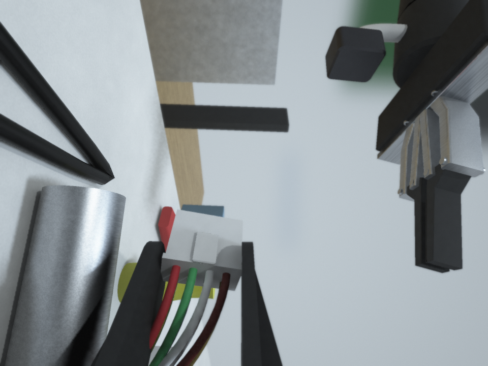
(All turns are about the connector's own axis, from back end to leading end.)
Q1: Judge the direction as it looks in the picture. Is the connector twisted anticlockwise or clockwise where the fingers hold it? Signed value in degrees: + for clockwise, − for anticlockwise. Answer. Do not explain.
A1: 12
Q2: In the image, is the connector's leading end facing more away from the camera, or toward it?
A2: Away
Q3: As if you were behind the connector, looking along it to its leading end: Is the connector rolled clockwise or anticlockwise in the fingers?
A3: Clockwise
